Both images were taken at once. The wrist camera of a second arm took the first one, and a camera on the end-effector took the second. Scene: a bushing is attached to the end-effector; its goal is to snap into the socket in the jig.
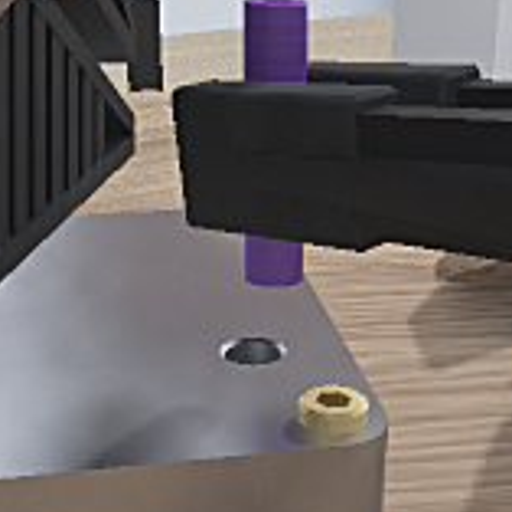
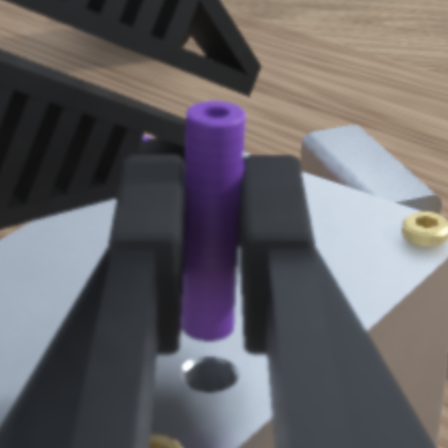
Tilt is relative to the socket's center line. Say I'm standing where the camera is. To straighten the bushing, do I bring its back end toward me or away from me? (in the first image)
Toward
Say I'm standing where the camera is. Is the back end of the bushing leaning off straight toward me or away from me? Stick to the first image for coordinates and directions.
Away
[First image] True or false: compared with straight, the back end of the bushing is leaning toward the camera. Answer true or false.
false
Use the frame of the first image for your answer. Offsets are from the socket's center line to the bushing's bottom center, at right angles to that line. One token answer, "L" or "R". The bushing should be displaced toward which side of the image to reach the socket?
L
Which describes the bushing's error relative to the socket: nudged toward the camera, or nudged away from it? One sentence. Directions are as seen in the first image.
It's nudged toward the camera.
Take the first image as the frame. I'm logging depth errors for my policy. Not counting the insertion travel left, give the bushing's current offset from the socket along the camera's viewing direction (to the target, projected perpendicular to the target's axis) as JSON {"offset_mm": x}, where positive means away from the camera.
{"offset_mm": -2.4}
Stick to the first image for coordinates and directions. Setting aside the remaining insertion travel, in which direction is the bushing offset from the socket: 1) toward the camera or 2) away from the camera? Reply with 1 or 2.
1
